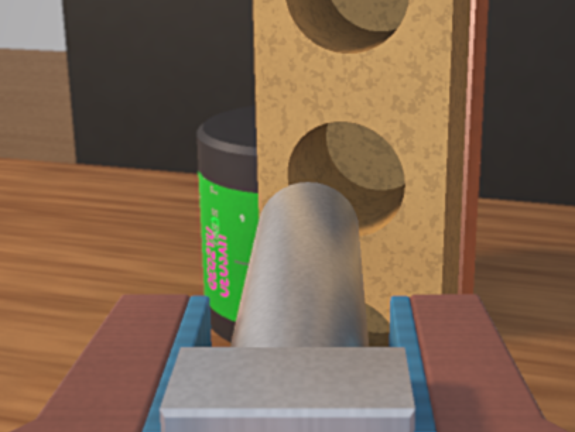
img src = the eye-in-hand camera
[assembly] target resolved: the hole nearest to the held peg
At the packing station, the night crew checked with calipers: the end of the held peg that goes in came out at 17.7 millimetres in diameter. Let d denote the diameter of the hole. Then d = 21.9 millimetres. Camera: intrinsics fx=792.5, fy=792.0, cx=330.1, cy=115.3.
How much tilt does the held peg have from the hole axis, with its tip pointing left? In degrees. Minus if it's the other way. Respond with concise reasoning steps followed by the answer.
Tip at (308, 229)
50 mm back along its center line: (296, 402)
If it were straight, that would be at (178, 394)
The difference has a component of 113.2 px right
At about 8.15 px/mm, that's 113.2 / 8.15 = 13.9 mm
Its rear end leans asin(13.9 / 50) = 16° that way, so its tip points left
Final answer: 16
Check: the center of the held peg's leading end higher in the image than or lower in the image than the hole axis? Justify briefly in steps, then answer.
Tip at (308, 229), hole at (345, 180)
Gap along the axis ≈ 6.6 mm
Pushed straight in, it lands at (319, 215)
Its miss has a component of 38.4 px down in the image
Scale that way ≈ 5.17 px/mm
Offset = 38.4 / 5.17 = 7.4 mm
Final answer: Lower
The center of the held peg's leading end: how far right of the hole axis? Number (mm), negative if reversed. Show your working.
Tip at (308, 229), hole at (345, 180)
Gap along the axis ≈ 6.6 mm
Pushed straight in, it lands at (319, 215)
Its miss has a component of 25.7 px left
Scale that way ≈ 5.33 px/mm
Offset = 25.7 / 5.33 = 4.8 mm
Final answer: -4.8
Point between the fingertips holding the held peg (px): (300, 351)
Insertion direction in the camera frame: [0.28, -0.25, 0.93]
